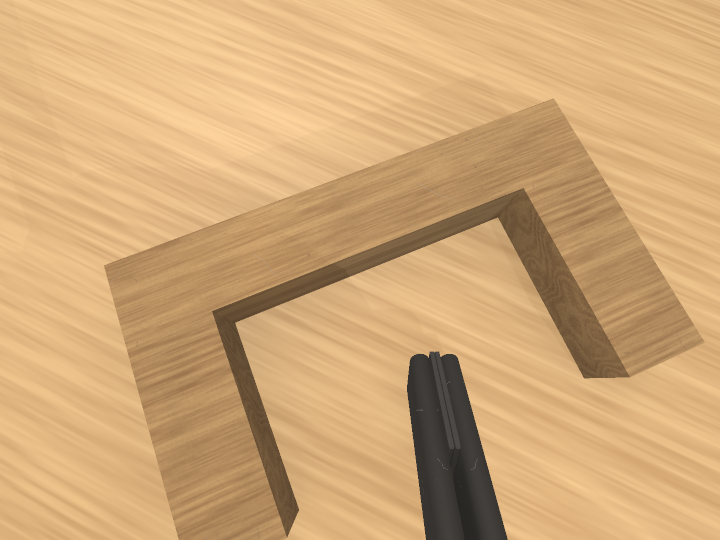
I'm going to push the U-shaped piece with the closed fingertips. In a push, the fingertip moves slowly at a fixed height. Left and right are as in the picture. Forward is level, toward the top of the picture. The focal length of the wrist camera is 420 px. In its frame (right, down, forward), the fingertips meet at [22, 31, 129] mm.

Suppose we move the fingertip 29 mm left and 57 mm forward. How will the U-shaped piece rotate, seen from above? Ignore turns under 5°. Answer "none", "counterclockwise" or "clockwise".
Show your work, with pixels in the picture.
The push goes from [431, 371] to [340, 199].
In the picture, it goes mostly up.
The center of mass is at [381, 278].
The push's line passes through the center of mass.
Pushing up, through the center of mass, slides it with almost no turn.
Answer: none

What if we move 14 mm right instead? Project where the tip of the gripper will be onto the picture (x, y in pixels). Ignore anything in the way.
[476, 371]
